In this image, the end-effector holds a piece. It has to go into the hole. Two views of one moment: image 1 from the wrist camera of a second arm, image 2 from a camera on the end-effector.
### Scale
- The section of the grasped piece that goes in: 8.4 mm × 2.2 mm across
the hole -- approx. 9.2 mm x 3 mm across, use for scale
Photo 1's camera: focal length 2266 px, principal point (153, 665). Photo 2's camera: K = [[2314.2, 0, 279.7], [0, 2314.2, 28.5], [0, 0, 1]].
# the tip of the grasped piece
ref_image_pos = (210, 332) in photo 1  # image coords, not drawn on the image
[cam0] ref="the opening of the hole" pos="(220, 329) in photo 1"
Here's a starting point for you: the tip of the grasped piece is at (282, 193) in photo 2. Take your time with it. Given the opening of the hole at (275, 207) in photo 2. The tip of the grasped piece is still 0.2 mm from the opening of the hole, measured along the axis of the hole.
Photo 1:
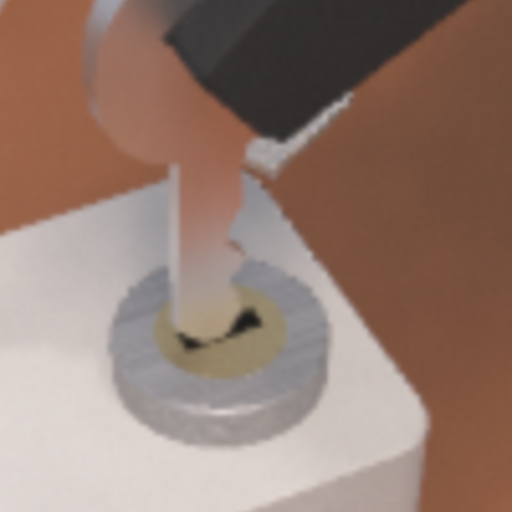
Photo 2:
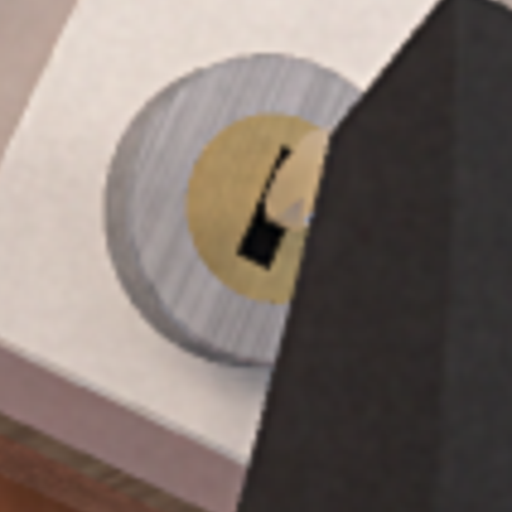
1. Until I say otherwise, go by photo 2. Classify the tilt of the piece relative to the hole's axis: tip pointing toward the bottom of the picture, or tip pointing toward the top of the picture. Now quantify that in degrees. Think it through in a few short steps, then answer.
Tip at (282, 193)
10 mm back along its center line: (333, 181)
If it were straight, that would be at (333, 181)
The difference has a component of 0.0 px toward the top of the picture
At about 13.99 px/mm, that's 0.0 / 13.99 = 0.0 mm
Its back end leans asin(0.0 / 10) = 0° that way
Answer: 0 deg
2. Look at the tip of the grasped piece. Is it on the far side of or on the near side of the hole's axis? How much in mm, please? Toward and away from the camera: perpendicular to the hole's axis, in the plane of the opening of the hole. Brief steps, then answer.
Photo 2: tip at (282, 193), hole at (275, 207)
Photo 1: tip at (210, 332), hole at (220, 329)
Let g be the gap along the axis, d the offset away from photo 2's camera, and s the offset downward in photo 2
s ≈ -0.9 mm
In photo 2 it looks 0.7 mm out along the axis: 0.37 g + 0.93 d + 0.01 s = 0.7
In photo 1 it looks -0.3 mm out along the axis: 0.7 g + 0.31 d + 0.65 s = -0.3
Solving: g = 0.1 mm, d = 0.7 mm
Answer: Far side, 0.7 mm
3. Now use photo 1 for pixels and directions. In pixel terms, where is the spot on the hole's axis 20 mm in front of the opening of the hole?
(222, 188)
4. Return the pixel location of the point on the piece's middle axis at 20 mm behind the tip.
(211, 191)
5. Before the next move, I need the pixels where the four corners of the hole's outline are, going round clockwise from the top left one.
(175, 334), (252, 307), (264, 325), (187, 352)
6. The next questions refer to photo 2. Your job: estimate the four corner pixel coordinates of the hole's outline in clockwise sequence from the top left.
(282, 144), (315, 162), (269, 271), (235, 253)
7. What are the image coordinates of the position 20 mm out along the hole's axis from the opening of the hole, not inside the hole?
(382, 184)
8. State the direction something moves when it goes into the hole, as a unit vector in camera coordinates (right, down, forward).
[-0.36, 0.15, 0.92]
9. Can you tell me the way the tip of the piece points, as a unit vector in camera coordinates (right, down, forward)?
[-0.36, 0.15, 0.92]
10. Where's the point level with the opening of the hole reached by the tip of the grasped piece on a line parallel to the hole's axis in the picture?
(281, 193)
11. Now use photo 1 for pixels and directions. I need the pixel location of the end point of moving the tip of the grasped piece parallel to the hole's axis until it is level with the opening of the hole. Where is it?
(210, 333)
